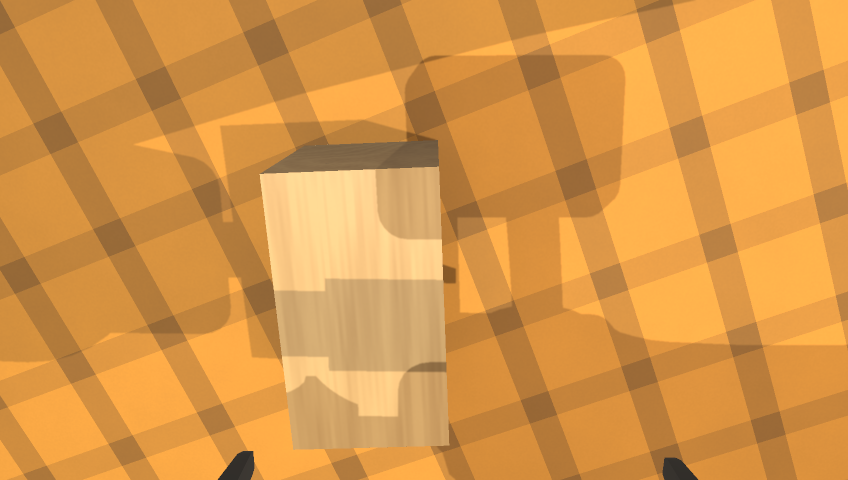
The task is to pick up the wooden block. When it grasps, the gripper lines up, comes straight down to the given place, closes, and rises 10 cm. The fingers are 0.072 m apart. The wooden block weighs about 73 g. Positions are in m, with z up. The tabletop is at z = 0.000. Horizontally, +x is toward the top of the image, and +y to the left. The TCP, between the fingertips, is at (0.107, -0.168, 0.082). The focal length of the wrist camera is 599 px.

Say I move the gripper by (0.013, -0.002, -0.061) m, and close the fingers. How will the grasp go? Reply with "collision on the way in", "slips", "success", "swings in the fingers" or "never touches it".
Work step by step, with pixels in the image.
Open fingertips: (321, 273) and (591, 276)
Their height above the table: 0.022 m
Way in: a finger hits the wooden block at (302, 316).
Answer: collision on the way in

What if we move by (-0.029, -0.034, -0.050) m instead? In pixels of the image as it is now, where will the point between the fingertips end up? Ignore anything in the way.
(575, 437)
